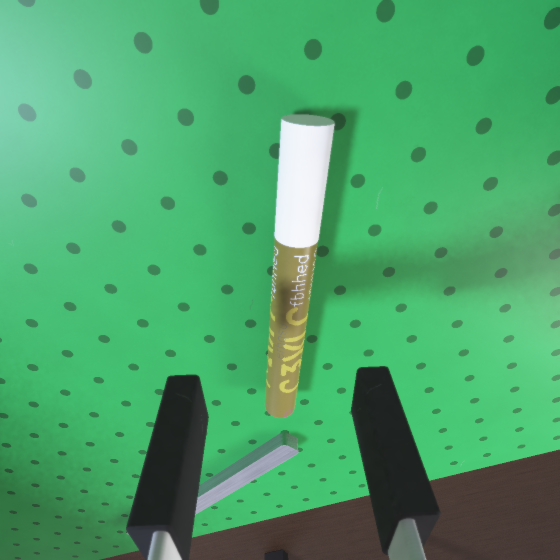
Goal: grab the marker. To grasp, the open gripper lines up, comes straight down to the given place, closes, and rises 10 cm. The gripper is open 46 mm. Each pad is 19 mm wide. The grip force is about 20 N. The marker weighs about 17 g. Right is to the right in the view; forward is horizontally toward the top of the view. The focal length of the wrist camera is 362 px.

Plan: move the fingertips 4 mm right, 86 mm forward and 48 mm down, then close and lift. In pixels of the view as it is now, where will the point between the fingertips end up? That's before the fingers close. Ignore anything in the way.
[288, 55]

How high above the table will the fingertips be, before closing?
7 mm

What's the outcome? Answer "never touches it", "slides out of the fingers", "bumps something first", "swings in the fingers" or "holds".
never touches it

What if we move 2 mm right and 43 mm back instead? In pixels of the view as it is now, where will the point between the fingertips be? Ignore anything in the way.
[285, 464]

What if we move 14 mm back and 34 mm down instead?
[276, 347]
